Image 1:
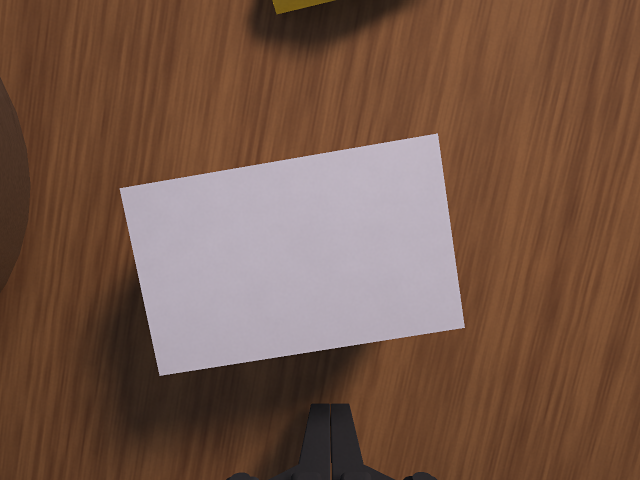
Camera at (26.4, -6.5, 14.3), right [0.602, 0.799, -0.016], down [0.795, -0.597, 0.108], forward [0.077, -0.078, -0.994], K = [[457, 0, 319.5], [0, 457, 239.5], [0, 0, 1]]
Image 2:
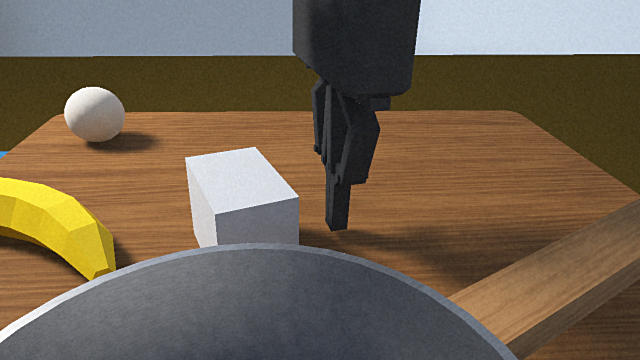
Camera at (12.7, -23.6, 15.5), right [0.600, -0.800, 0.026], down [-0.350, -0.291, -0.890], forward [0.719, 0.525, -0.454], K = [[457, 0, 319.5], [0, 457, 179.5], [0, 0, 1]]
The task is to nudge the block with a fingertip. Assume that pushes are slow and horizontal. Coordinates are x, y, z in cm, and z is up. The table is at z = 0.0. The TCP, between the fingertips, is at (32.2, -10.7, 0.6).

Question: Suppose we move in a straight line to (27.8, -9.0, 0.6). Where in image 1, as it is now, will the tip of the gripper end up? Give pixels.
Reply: (288, 277)

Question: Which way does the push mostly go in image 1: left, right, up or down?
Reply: up

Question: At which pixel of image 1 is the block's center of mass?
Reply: (300, 244)

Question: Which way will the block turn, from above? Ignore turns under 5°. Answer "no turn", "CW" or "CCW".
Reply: CW
